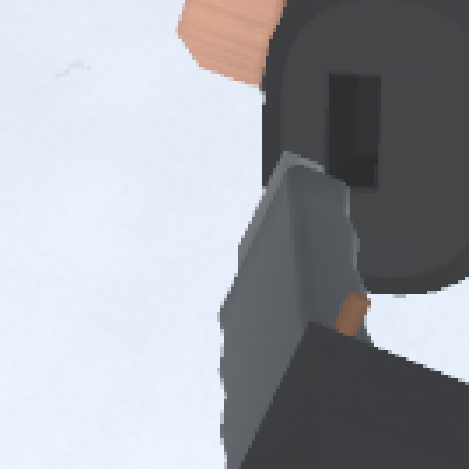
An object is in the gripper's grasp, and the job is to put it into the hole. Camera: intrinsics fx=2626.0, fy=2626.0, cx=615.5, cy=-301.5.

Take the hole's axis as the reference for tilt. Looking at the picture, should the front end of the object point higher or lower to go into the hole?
lower

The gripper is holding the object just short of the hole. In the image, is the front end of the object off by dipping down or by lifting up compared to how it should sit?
up

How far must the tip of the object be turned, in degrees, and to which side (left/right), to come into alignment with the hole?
17 degrees, right

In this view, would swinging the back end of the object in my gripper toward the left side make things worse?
No

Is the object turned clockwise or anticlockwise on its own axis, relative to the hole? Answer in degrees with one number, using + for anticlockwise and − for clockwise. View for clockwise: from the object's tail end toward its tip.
-24

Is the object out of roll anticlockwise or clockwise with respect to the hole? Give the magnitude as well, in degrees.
clockwise, 24°
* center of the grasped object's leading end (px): [280, 205]
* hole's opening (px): [351, 132]
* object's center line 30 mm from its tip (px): [296, 394]
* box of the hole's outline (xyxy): [325, 75, 378, 189]
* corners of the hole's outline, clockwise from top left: [327, 75], [378, 78], [375, 189], [325, 185]
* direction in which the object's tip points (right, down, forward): [-0.15, -0.15, 0.98]

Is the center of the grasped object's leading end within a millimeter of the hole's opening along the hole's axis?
no
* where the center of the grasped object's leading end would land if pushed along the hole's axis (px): [353, 131]
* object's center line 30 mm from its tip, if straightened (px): [132, 355]
